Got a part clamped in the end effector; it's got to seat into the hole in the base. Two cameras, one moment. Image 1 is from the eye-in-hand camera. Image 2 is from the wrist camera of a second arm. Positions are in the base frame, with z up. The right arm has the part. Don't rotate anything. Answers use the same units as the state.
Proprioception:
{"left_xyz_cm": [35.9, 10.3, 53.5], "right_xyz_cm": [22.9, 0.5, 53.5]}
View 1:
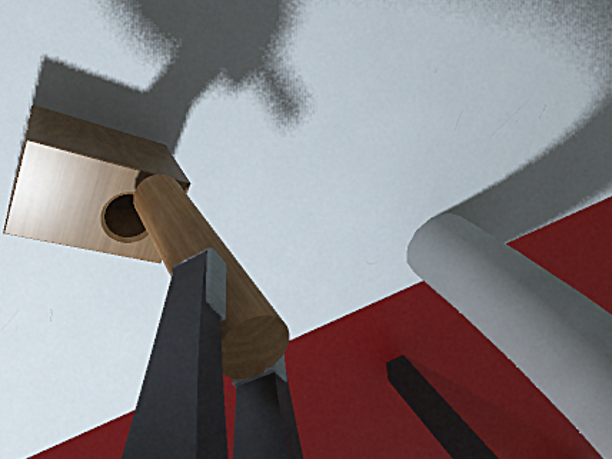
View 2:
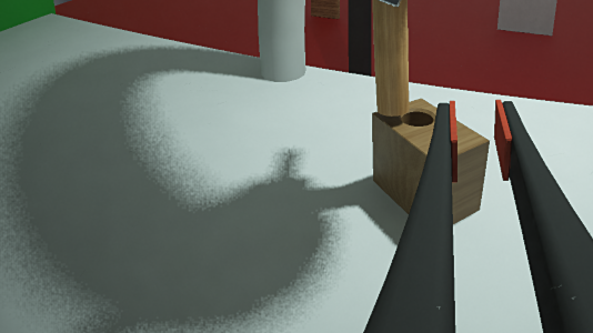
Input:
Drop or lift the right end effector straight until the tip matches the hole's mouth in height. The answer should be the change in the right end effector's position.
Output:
[0.0, 0.0, -0.8]
